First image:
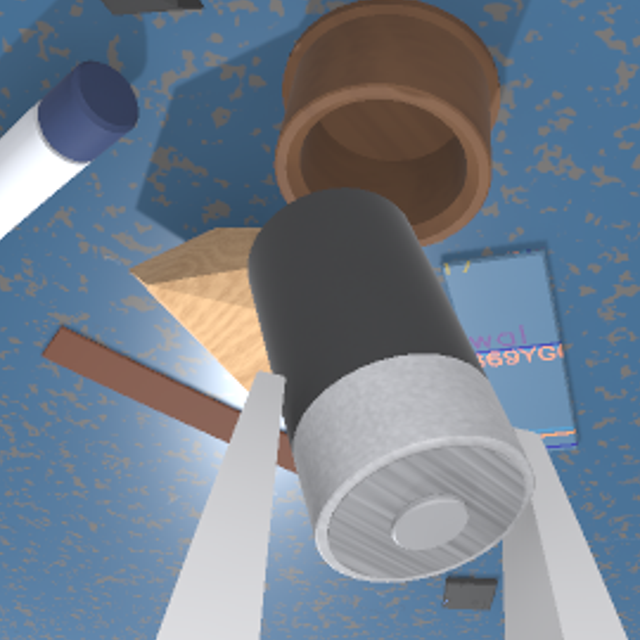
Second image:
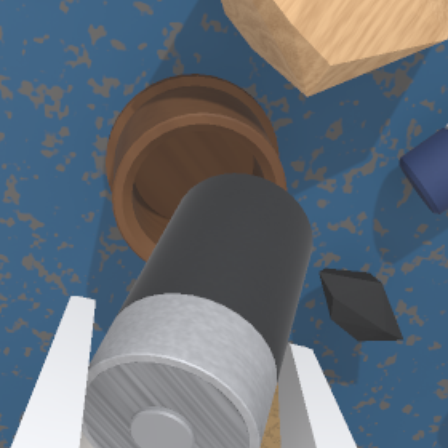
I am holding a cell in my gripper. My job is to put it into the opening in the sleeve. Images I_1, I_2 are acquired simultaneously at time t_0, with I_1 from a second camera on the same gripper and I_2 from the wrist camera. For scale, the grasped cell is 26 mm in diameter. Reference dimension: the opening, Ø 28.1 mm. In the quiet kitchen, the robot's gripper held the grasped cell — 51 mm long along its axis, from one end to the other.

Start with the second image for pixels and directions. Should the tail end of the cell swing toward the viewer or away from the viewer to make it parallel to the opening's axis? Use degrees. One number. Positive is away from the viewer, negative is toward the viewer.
-3

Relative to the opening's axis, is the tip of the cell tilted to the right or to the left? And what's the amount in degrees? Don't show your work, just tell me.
20° right
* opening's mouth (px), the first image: (382, 175)
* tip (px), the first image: (331, 259)
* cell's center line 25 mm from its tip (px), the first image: (373, 370)
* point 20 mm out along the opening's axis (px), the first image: (373, 259)
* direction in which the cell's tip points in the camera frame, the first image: [-0.26, -0.68, 0.68]
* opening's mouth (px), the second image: (200, 200)
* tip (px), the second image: (242, 236)
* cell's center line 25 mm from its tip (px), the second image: (209, 317)
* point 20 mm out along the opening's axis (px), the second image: (208, 241)
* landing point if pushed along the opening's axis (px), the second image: (230, 196)
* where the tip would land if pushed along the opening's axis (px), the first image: (344, 177)

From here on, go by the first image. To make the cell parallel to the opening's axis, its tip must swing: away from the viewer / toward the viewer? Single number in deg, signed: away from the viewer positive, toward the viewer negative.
-11

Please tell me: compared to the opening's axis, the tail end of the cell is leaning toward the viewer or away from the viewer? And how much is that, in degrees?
11° toward
